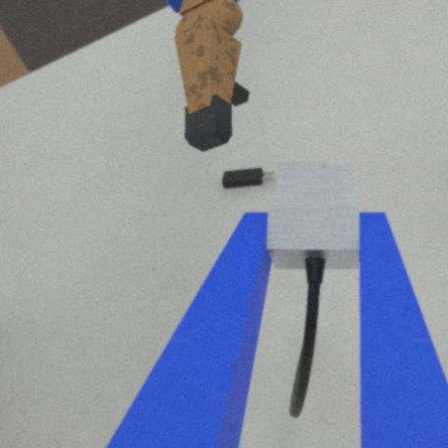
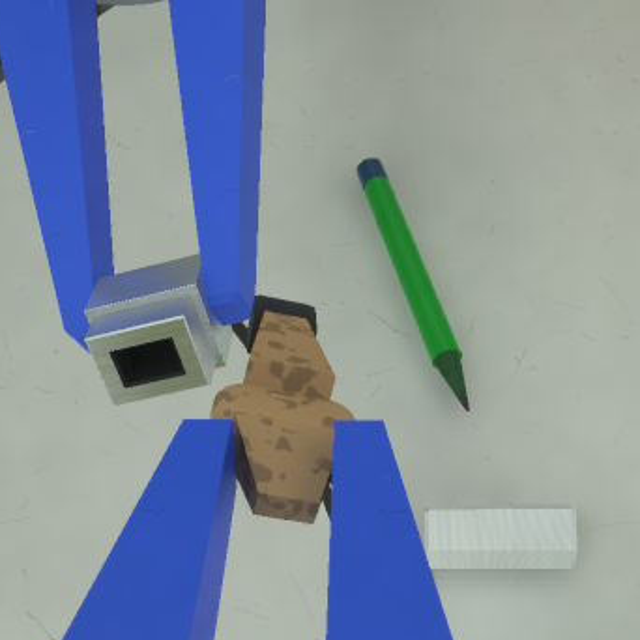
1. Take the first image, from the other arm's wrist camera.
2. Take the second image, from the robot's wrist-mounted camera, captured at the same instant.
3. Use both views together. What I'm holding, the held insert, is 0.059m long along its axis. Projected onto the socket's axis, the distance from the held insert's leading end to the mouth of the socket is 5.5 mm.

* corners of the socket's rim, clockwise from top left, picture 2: (112, 353), (169, 340), (182, 372), (126, 385)
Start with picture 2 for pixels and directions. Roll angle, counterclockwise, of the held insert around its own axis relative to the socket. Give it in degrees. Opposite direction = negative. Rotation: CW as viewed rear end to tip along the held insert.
-29
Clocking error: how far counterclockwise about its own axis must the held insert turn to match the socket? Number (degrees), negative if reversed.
+29
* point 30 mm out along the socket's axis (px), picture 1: (319, 77)
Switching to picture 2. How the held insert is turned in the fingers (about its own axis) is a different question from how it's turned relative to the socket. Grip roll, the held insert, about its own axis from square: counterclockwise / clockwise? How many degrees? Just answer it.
14° clockwise
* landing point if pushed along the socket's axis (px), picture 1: (206, 163)
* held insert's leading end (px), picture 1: (208, 144)
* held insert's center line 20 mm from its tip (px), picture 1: (208, 77)
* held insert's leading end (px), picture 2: (281, 312)
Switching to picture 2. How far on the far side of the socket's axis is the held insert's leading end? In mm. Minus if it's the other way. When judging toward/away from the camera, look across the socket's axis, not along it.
-19.7
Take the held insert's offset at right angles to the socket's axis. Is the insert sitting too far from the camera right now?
No
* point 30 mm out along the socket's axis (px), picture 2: (118, 453)
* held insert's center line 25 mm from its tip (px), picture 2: (282, 382)
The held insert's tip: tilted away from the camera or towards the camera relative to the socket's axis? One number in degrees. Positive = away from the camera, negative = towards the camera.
+2
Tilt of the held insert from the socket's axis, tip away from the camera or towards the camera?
away
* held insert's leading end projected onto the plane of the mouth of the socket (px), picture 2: (282, 298)
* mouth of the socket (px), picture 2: (147, 363)
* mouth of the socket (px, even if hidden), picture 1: (317, 173)
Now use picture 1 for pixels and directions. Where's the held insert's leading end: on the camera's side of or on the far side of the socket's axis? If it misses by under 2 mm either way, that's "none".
none
